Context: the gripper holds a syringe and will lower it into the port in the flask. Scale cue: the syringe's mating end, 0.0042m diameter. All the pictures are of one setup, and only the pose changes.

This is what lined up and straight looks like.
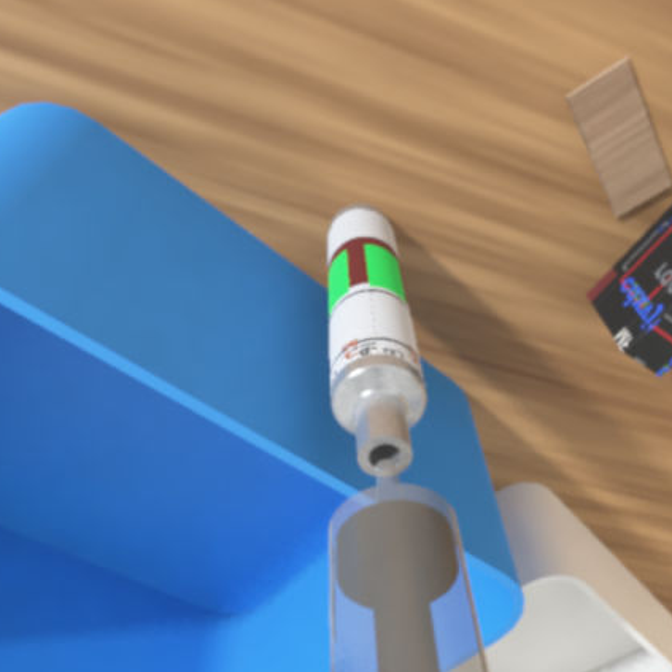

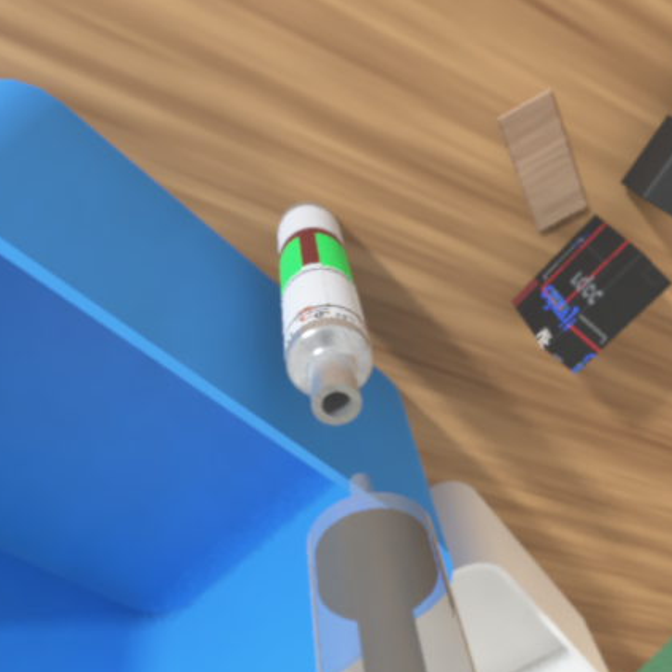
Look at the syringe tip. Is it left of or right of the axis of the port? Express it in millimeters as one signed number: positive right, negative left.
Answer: 2
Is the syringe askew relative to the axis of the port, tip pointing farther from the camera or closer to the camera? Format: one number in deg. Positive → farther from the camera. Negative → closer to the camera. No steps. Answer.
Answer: 0.4
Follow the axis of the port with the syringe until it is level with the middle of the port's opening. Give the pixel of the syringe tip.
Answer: (348, 419)
